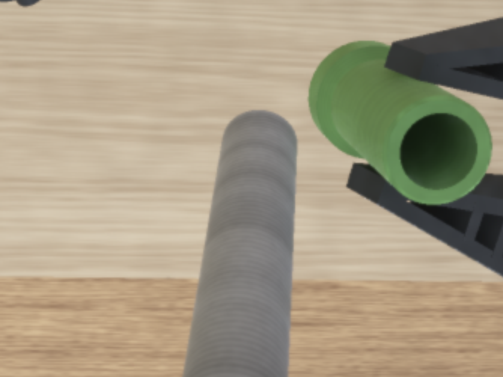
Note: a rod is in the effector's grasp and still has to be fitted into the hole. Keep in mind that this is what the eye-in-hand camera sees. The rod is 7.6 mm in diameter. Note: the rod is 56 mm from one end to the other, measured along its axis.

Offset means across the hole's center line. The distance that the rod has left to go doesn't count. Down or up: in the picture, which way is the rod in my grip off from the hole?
up
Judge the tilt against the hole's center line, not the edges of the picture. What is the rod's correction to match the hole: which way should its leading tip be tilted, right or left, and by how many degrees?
Left, 12 degrees
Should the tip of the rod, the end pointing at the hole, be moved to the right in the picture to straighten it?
No
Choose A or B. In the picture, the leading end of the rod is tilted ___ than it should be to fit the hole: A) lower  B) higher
B
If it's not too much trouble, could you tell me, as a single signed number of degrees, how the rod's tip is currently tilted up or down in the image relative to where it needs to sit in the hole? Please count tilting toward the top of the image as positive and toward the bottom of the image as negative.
+16°
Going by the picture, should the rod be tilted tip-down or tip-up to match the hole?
tip-down
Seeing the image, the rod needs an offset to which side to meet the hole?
The right
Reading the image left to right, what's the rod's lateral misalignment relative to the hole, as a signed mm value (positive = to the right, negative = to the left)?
-19.1 mm
